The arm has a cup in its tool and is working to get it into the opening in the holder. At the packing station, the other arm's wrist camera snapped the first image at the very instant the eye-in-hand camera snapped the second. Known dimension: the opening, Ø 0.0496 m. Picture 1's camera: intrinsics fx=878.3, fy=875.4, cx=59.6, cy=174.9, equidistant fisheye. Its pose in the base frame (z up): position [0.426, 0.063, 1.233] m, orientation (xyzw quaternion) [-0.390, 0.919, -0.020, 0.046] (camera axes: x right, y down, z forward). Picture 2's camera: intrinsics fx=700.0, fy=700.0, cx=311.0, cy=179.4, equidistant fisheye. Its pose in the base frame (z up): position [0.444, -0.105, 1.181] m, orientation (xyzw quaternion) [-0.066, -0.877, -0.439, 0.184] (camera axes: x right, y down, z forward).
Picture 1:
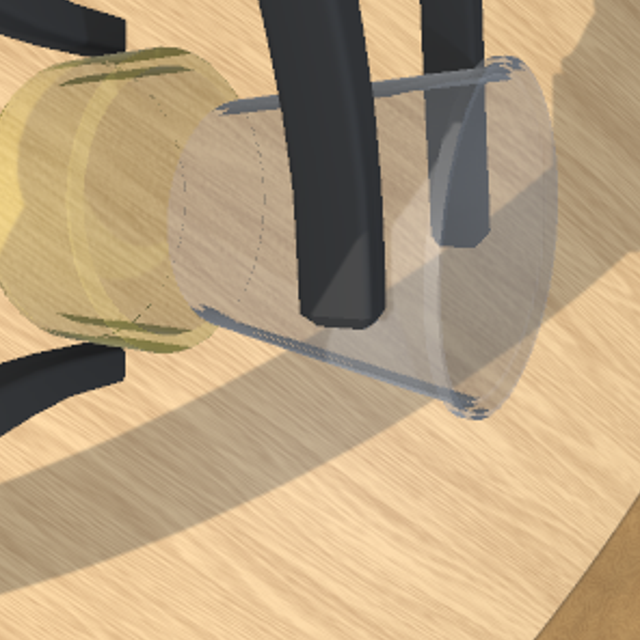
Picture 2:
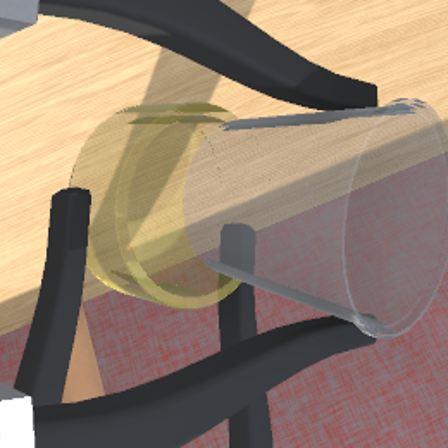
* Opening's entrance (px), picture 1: (180, 200)
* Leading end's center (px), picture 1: (242, 213)
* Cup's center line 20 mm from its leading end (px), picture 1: (338, 223)
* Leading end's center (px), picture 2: (238, 197)
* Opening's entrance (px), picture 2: (201, 207)
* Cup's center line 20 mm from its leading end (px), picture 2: (299, 205)
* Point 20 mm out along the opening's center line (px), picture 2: (254, 213)
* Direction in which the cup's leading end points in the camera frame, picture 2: [-0.81, -0.09, 0.58]
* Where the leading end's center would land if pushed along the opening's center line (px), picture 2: (210, 194)
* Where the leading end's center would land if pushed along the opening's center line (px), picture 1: (193, 213)
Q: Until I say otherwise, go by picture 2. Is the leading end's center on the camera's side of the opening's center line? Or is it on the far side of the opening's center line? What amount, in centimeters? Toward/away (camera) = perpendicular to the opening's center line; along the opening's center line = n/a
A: 0.3 cm to the far side
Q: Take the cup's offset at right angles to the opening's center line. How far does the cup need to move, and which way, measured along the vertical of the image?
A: 4 mm toward the bottom
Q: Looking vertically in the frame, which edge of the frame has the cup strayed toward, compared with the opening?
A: The top edge
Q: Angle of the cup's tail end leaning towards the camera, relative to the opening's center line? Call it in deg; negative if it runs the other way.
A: -4
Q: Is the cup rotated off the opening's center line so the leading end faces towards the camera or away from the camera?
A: Towards
